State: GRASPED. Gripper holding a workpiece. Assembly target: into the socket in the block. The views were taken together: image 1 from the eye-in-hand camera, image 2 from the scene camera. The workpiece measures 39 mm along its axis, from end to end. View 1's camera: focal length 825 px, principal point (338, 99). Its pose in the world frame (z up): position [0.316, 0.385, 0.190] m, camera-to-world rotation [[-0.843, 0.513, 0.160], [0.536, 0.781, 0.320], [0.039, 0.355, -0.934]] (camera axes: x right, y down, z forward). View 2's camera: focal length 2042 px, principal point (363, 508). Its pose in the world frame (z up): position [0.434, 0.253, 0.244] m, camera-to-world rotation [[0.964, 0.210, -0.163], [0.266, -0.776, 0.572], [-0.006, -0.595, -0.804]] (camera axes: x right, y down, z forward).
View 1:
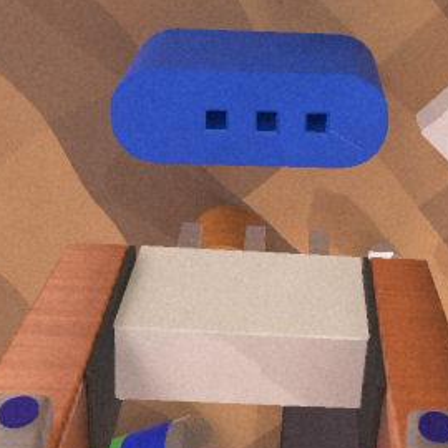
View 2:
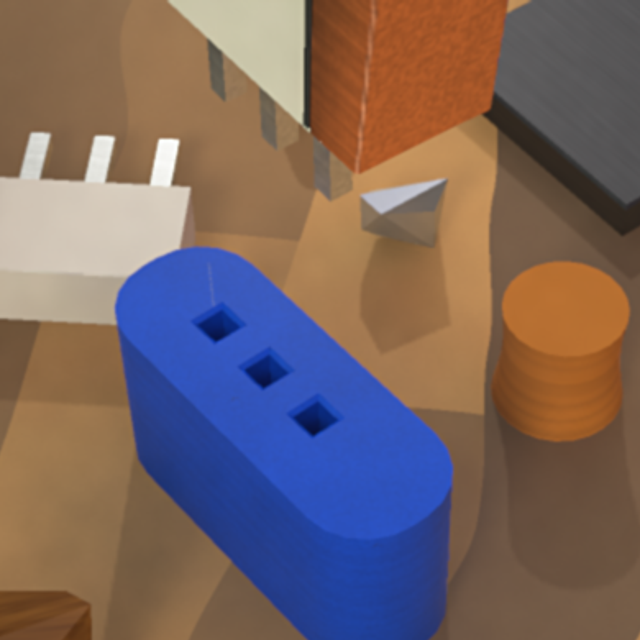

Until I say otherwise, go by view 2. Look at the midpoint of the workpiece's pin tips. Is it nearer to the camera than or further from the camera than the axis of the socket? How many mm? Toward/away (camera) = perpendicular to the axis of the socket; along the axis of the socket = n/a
2.8 mm further
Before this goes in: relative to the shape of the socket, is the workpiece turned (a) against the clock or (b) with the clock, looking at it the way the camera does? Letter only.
b
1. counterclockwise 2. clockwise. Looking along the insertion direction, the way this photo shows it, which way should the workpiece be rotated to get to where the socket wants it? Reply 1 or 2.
1
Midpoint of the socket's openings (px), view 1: (266, 122)
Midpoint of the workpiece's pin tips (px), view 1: (255, 234)
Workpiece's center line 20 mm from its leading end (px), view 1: (248, 295)
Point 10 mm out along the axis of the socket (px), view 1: (264, 139)
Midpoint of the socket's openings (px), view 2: (266, 368)
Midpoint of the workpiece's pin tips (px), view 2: (280, 138)
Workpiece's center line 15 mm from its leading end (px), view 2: (276, 52)
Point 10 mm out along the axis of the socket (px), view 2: (263, 324)
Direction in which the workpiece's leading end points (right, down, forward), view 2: [0.00, 0.59, 0.80]
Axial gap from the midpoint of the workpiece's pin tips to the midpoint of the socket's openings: 44.3 mm
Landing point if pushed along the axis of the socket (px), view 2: (291, 353)
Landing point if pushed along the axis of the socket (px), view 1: (265, 141)
